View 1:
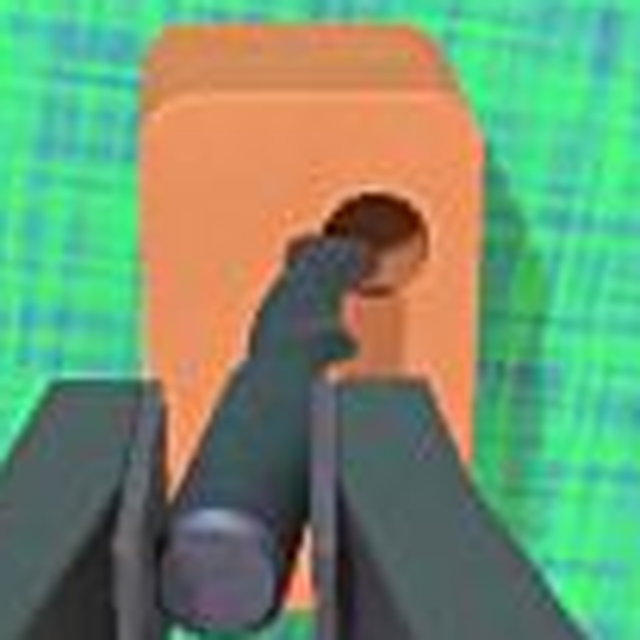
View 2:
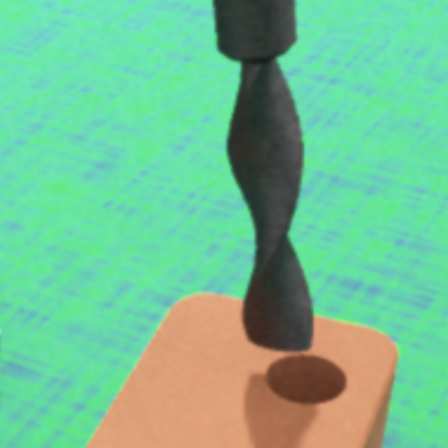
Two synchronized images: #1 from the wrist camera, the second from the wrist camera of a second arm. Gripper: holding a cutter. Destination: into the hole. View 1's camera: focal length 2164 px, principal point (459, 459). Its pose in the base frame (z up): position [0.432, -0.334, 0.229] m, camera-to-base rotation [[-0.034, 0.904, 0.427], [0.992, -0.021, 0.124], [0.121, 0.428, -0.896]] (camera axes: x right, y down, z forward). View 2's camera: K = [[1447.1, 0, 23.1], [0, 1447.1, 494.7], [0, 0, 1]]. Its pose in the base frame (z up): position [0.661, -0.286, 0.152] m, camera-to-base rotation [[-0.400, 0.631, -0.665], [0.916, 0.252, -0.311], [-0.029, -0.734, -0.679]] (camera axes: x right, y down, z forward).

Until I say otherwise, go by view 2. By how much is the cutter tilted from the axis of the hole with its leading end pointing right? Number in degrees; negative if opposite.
9
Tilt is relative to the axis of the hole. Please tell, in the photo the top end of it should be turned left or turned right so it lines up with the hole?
right
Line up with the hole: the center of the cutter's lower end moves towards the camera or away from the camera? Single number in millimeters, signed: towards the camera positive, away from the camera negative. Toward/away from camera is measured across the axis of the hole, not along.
1.3
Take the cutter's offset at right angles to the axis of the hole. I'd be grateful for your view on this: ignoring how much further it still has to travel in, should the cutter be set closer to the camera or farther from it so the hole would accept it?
closer
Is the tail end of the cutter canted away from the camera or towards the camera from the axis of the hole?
Away
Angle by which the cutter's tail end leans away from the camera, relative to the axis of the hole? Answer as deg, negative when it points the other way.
5
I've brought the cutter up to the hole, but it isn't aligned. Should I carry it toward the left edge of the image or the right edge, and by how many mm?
The right edge, 4.1 mm
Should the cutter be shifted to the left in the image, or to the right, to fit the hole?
It should be shifted to the right.
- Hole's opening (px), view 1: (374, 245)
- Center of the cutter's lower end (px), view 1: (334, 257)
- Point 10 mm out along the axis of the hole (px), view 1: (383, 281)
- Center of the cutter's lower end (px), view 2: (279, 342)
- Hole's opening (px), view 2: (305, 378)
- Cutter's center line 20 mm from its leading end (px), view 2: (269, 206)
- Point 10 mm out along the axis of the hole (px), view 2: (313, 318)
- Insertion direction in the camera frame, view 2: [0.03, 0.73, 0.68]
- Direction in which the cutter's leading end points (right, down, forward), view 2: [0.17, 0.80, 0.58]
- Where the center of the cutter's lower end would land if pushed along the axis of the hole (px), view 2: (276, 369)
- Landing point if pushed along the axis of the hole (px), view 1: (331, 241)
